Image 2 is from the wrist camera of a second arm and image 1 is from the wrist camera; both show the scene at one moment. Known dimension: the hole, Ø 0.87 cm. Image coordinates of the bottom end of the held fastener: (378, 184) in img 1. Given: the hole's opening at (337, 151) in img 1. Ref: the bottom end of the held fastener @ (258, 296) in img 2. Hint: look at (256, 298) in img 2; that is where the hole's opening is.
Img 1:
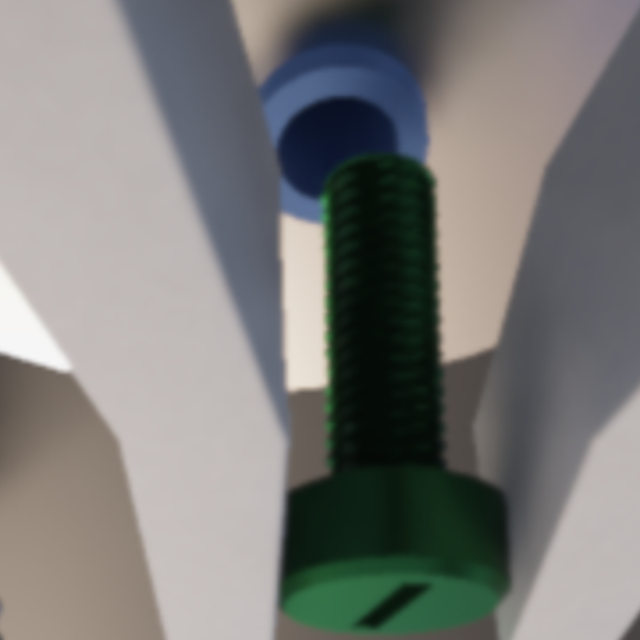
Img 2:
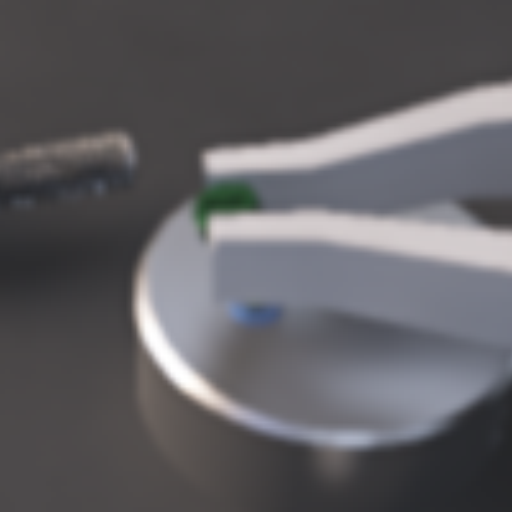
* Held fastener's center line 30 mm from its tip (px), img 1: (390, 602)
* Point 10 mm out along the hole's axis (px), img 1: (345, 247)
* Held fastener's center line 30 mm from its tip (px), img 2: (224, 203)
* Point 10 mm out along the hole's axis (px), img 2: (259, 268)
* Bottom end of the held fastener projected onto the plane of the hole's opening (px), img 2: (257, 306)
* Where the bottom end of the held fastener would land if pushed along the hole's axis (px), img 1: (375, 151)

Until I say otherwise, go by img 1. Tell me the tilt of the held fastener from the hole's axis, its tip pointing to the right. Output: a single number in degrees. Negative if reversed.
3

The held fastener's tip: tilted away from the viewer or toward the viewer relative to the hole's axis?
Toward

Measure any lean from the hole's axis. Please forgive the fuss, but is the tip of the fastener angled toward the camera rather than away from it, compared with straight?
Yes

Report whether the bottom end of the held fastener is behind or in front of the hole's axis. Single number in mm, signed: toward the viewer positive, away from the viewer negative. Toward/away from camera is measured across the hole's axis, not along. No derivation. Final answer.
-0.5

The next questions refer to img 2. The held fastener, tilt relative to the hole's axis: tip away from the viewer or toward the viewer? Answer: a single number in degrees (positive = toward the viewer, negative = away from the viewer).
-2

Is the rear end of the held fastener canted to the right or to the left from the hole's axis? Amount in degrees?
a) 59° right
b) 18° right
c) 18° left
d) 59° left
c

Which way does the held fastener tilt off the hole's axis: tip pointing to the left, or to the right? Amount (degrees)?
Right, 18°
